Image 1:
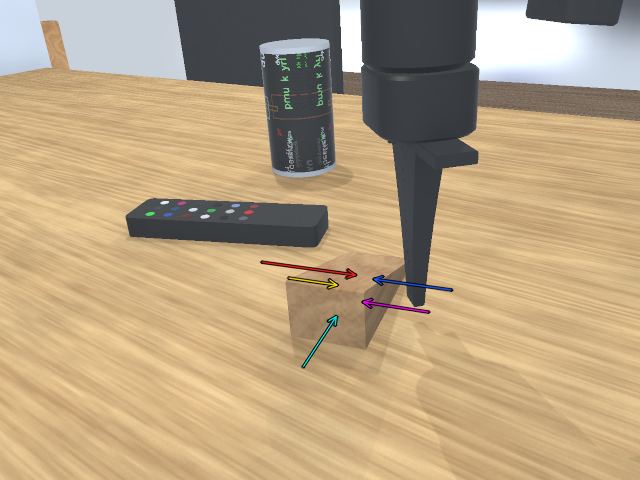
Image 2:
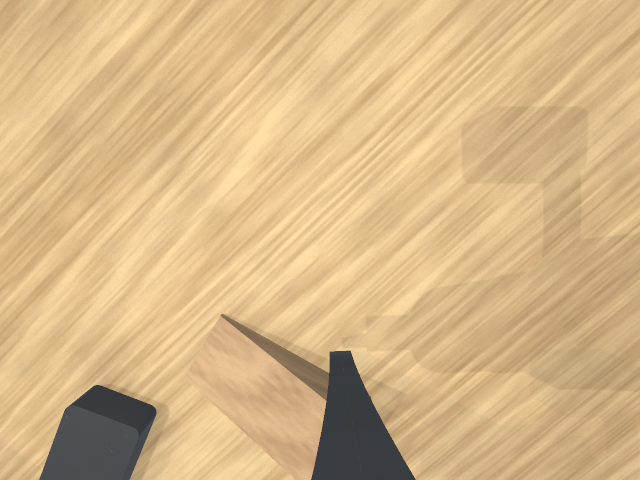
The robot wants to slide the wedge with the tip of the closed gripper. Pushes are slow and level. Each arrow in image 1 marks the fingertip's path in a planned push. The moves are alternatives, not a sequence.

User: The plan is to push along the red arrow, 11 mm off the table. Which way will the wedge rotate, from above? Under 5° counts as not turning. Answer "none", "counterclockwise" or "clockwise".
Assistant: clockwise

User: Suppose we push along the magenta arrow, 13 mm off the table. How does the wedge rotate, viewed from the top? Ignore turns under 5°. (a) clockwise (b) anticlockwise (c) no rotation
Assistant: a
